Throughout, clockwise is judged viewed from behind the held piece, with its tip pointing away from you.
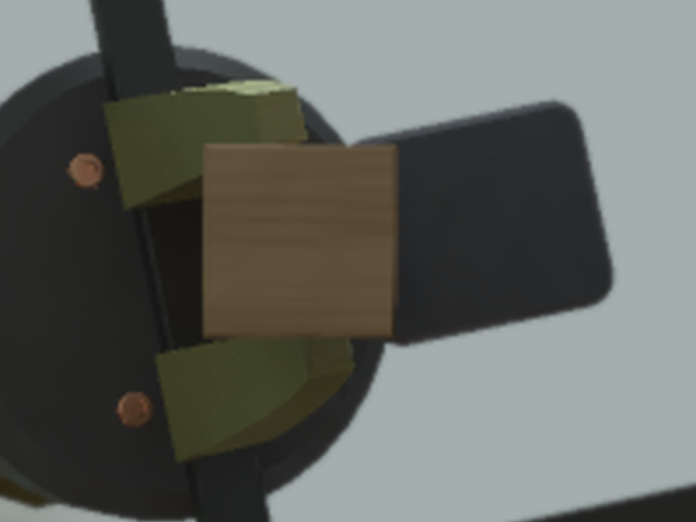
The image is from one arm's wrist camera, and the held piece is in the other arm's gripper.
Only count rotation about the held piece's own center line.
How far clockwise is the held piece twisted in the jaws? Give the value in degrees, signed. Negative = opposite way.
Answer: -12.1
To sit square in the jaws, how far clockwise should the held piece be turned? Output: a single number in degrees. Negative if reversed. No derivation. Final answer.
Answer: 12.1
